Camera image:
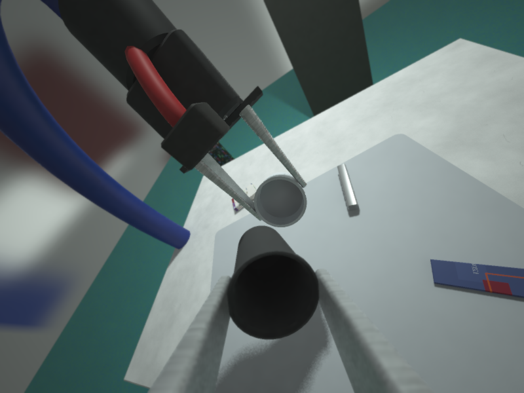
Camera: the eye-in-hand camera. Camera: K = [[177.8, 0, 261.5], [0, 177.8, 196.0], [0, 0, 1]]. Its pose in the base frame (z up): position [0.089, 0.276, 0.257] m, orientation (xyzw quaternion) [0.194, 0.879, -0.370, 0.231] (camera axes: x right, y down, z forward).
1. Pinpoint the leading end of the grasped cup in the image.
x=261, y=247

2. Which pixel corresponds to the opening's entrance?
x=279, y=202

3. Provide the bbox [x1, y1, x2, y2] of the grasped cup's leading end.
[237, 225, 283, 269]

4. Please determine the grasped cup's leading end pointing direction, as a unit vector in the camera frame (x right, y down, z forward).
[-0.11, -0.11, 0.99]

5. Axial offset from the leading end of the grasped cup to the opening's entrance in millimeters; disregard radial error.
Hard to tell at this size: probably 42 to 61 mm. A closer look would settle it.

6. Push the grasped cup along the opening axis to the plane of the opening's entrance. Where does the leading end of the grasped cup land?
x=270, y=218

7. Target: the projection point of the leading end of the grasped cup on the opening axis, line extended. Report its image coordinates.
x=274, y=226

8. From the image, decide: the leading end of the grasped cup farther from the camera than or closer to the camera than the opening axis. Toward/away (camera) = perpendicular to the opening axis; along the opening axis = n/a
Farther

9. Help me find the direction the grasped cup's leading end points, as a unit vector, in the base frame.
[0.30, -0.82, -0.49]

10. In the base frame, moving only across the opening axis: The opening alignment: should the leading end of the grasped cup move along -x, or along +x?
-x

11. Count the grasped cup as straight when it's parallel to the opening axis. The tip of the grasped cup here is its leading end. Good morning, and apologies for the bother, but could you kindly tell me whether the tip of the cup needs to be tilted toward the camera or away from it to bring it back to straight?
Toward

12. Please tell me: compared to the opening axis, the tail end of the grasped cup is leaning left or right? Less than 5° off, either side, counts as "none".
Right

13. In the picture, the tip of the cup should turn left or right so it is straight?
right

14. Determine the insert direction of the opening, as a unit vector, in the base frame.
[0.00, -0.84, -0.54]
